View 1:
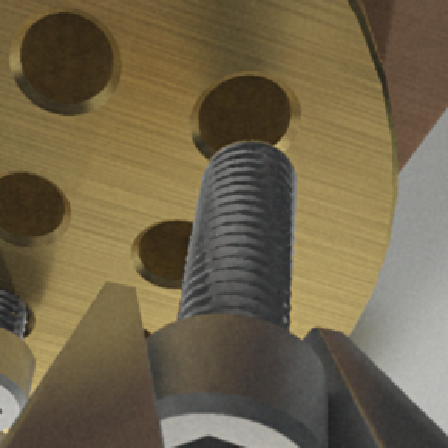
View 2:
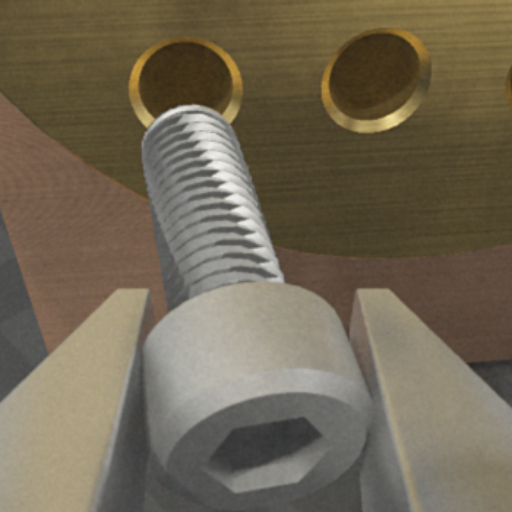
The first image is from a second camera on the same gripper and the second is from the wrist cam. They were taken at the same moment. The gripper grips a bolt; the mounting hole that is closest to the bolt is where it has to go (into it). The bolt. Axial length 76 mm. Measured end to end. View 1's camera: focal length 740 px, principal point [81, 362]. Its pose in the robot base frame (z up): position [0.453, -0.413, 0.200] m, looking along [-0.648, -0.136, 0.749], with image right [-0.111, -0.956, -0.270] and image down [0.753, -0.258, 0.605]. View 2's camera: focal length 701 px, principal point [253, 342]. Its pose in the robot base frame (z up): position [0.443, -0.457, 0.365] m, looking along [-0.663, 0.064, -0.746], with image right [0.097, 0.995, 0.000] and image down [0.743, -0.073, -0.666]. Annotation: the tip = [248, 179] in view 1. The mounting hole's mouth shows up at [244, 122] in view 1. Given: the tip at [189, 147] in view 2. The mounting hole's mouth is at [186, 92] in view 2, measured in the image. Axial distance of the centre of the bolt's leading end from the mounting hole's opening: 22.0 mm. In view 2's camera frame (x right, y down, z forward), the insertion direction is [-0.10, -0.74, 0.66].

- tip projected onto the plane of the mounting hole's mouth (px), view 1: [245, 123]
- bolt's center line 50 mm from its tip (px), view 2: [233, 320]
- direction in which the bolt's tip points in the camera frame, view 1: [0.21, -0.73, 0.65]
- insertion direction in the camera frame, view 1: [0.11, -0.75, 0.65]
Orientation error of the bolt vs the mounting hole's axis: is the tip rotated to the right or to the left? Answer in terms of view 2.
left
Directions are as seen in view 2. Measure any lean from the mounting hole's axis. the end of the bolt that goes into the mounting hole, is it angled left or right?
left
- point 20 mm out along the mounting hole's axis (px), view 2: [189, 141]
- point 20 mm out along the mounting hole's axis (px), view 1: [247, 173]
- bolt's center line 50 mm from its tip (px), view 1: [230, 346]
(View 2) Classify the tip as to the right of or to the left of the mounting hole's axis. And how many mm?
left, 0.2 mm
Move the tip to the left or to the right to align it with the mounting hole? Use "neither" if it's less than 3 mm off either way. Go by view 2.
neither
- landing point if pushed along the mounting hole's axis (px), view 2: [185, 92]
